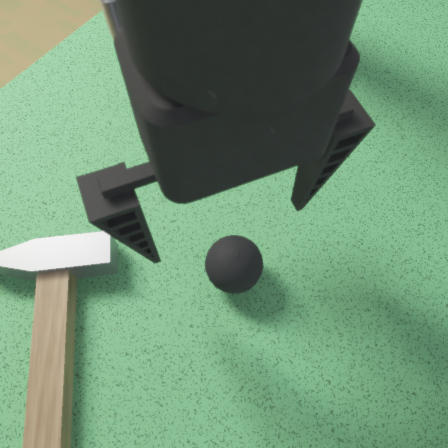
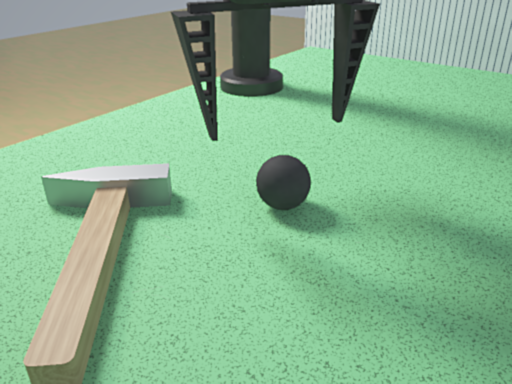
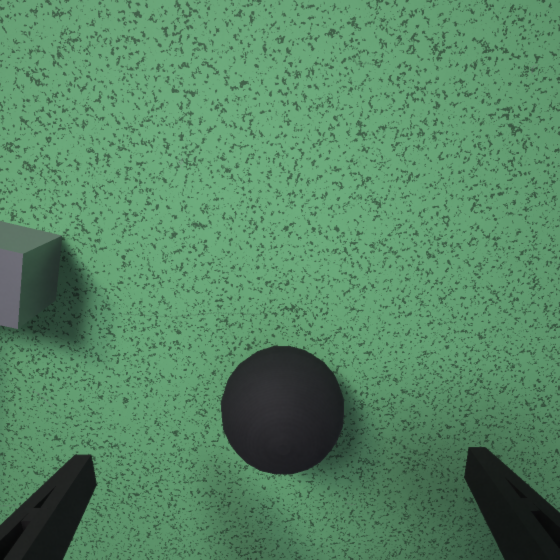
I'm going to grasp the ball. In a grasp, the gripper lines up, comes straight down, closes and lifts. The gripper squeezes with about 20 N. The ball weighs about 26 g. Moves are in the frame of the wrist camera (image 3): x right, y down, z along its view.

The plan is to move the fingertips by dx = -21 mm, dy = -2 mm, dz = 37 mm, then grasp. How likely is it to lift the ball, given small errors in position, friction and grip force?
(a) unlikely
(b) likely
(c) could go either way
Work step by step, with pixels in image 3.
Open fingertips: (79, 417) and (360, 411)
Their height above the table: 27 mm
Way in: clear.
The fingers overlap it by 17 mm from their tips.
Width at the pads: 41 mm
Once gripped, the pads press on it about 10° from head-on.
Weight: about 26 g
Center of mass: (282, 407), 1 mm horizontally from the middle of where it's gripped
The pads can hold that.
Answer: b

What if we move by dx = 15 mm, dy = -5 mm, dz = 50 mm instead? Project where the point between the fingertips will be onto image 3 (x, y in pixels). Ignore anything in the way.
(320, 396)

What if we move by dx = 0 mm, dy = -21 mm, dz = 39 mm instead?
(280, 358)

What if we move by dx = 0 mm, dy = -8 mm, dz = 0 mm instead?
(280, 433)

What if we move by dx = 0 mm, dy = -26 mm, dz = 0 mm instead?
(280, 367)
